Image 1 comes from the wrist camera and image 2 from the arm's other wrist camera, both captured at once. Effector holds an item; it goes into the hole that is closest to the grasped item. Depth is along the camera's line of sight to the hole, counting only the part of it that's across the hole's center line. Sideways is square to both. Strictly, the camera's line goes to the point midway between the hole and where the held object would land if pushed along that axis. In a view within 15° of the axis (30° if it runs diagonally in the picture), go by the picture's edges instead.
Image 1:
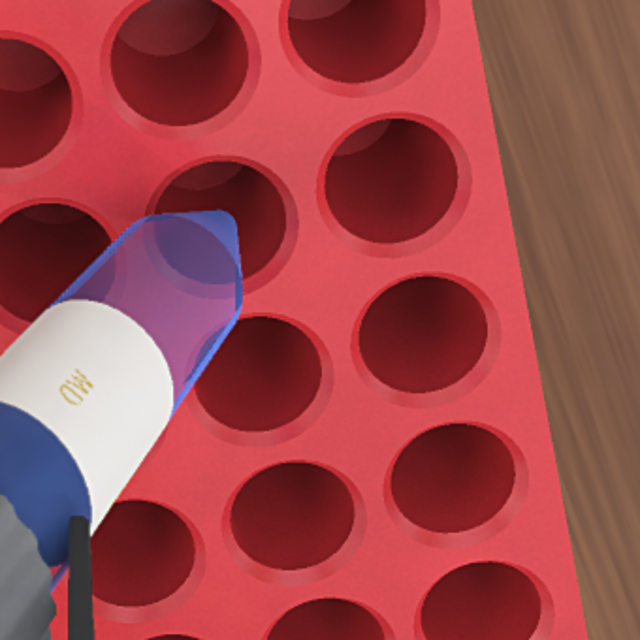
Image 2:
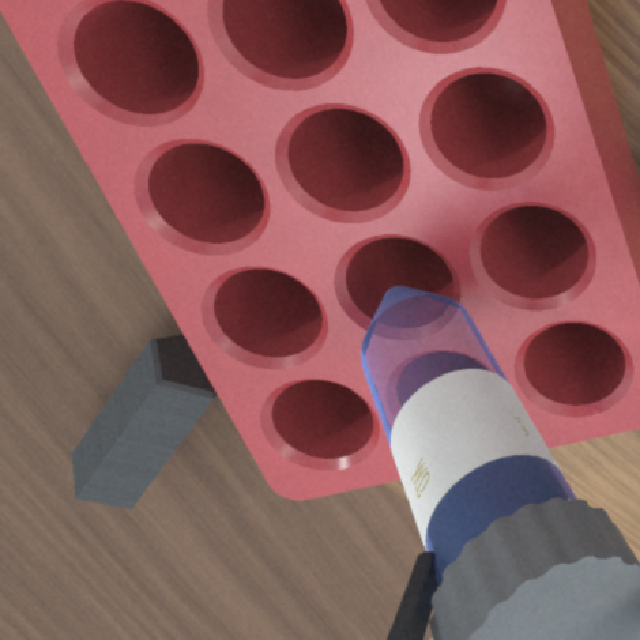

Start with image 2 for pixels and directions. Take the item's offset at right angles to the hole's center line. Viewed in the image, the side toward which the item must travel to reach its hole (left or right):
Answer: Left
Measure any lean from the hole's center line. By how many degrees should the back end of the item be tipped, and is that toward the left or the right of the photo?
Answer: 23°, toward the left.
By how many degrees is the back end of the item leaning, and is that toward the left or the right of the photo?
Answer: 23°, toward the right.
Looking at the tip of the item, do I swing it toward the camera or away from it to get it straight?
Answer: Toward
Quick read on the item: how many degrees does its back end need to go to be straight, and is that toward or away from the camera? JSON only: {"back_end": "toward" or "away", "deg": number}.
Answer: {"back_end": "away", "deg": 15}
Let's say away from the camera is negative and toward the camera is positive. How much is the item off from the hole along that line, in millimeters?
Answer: -1 mm
